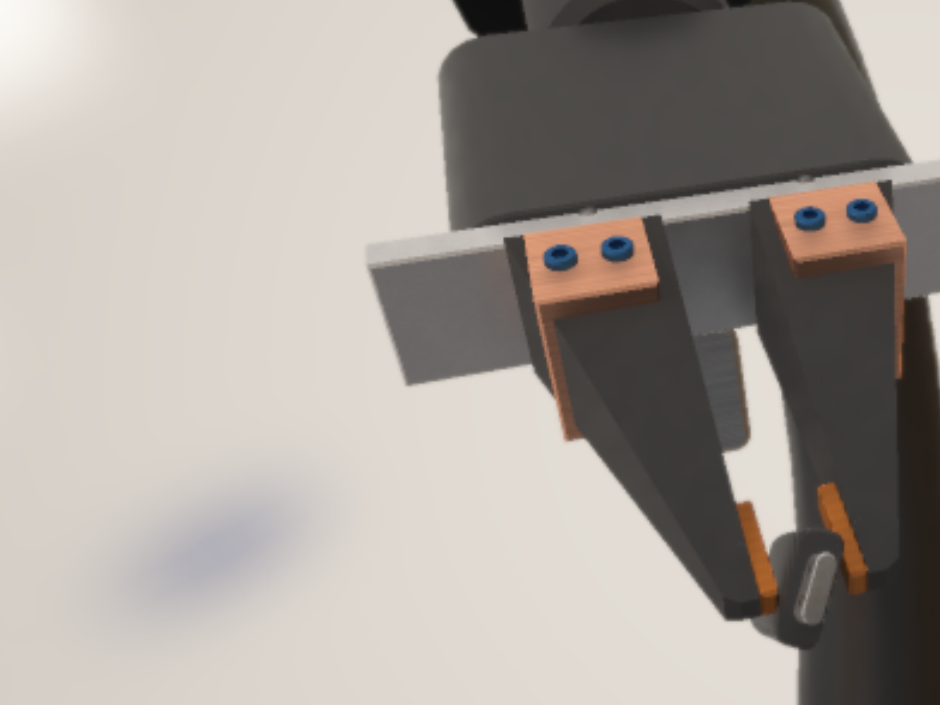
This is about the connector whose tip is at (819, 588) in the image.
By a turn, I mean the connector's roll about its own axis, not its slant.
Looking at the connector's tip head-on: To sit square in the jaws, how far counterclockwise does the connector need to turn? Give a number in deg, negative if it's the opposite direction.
28

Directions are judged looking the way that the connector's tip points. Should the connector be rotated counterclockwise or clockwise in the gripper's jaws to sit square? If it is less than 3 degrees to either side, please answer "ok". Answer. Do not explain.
Clockwise

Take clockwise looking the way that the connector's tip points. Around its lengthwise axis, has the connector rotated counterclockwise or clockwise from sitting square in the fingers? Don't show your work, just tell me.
Counterclockwise
